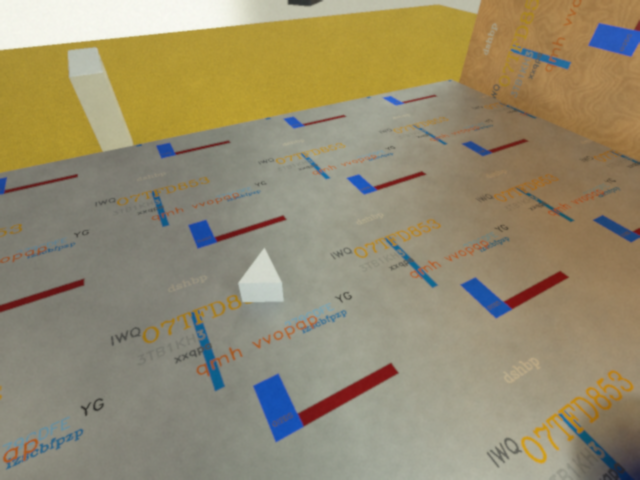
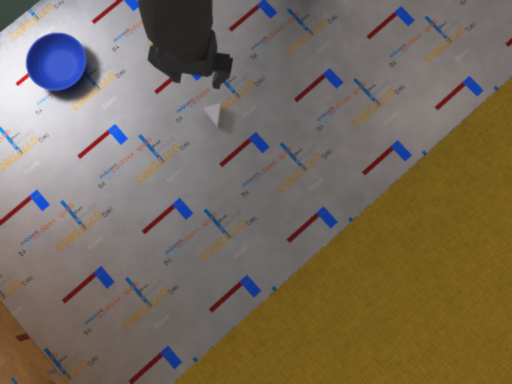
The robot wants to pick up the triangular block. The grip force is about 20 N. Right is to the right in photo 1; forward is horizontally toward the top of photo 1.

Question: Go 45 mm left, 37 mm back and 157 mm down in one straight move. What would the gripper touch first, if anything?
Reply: Nothing
